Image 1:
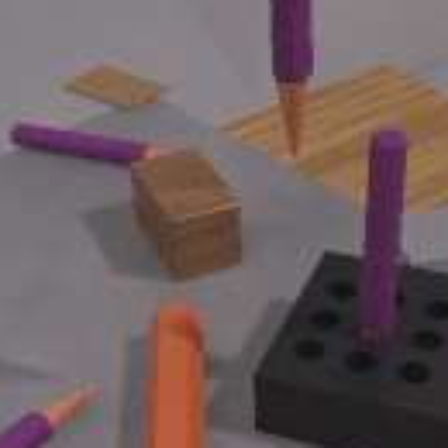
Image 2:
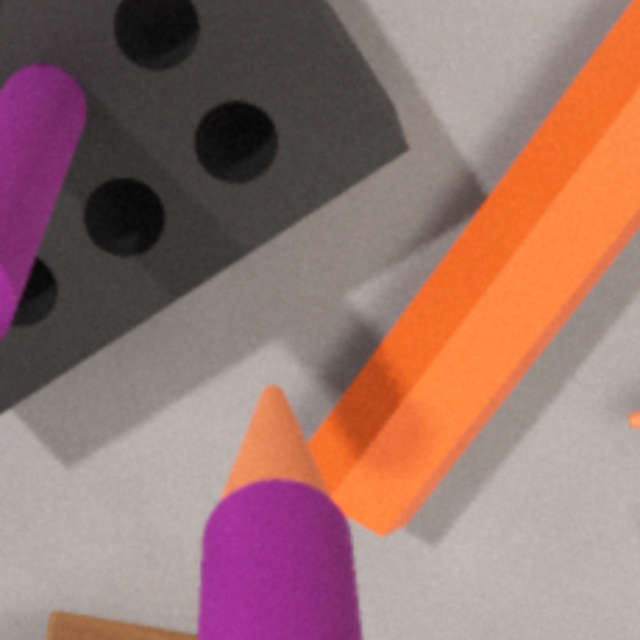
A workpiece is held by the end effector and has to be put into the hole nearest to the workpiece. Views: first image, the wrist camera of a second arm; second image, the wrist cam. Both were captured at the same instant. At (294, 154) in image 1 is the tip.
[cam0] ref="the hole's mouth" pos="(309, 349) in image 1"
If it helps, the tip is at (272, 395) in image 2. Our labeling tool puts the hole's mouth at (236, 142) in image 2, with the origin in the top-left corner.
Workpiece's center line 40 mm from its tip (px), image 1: (291, 9)
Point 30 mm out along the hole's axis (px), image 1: (311, 272)
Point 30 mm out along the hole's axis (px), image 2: (234, 215)
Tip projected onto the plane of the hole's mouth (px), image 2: (264, 172)
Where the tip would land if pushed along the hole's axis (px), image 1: (294, 348)
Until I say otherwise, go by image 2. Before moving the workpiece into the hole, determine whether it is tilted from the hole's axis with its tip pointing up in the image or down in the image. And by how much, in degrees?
Up, 2.9°
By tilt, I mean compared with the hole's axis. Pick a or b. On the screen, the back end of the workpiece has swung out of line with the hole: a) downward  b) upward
a
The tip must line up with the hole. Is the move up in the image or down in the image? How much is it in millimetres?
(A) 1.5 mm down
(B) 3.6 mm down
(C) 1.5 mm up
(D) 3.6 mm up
D
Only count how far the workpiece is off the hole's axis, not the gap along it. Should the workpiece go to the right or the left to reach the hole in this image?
The left
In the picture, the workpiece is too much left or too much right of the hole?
Too much right
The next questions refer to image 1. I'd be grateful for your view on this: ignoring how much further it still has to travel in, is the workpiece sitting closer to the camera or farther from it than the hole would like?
farther
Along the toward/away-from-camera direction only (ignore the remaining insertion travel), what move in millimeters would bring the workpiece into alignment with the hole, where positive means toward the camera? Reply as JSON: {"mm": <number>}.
{"mm": 0.9}
